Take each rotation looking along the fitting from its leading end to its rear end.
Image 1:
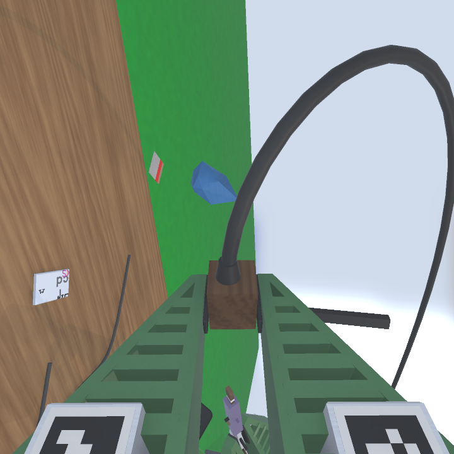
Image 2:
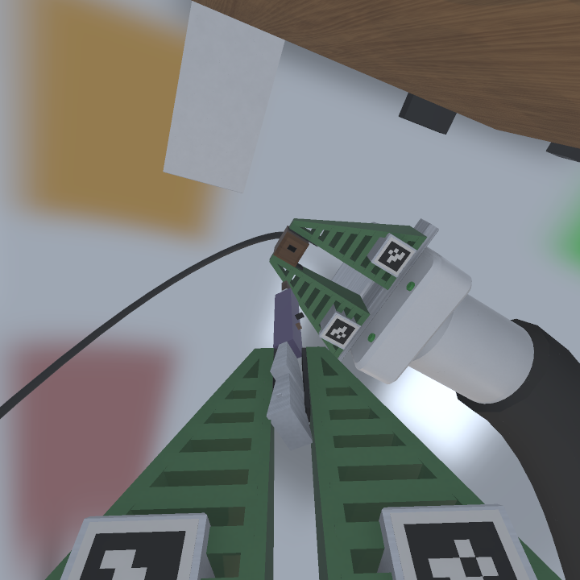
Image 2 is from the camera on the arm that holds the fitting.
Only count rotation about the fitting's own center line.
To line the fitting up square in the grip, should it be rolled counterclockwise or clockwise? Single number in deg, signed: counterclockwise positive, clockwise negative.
+24.8
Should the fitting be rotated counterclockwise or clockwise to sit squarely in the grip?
counterclockwise
